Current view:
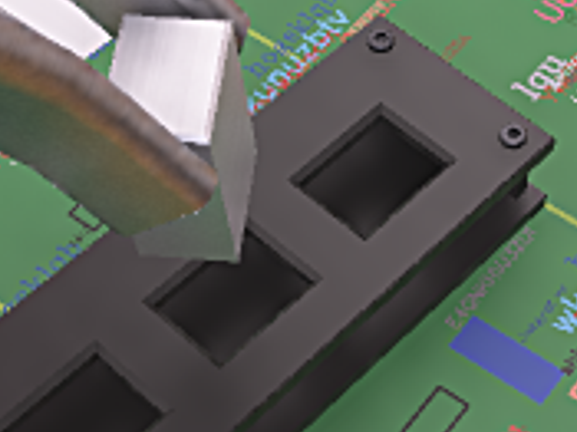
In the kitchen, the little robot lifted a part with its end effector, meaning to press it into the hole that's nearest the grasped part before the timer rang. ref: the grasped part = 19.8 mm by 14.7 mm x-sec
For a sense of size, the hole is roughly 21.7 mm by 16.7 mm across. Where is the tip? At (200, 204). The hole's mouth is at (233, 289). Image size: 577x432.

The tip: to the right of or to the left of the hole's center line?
left

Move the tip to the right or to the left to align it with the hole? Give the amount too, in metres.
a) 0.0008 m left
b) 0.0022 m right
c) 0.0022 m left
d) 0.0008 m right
b

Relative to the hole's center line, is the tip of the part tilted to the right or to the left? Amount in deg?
right, 1.4°

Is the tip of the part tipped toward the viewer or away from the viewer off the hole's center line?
away

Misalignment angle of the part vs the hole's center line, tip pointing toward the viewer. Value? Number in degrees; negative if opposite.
-2.3

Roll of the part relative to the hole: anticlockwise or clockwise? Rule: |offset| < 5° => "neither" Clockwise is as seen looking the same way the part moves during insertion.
anticlockwise

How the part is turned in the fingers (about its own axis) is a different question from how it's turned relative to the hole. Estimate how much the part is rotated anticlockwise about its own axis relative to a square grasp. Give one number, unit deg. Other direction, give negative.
0.0

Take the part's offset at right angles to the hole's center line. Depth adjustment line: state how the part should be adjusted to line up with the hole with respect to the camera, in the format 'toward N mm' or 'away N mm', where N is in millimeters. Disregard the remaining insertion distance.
away 1.5 mm

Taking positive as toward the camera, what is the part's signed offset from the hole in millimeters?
+1.5 mm
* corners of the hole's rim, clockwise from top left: (151, 300), (245, 222), (313, 278), (220, 359)
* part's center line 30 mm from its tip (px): (165, 79)
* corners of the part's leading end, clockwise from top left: (166, 151), (252, 157), (234, 259), (146, 253)
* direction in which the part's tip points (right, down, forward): [0.00, 0.44, 0.90]
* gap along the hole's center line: 0.0276 m
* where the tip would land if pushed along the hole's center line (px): (221, 299)
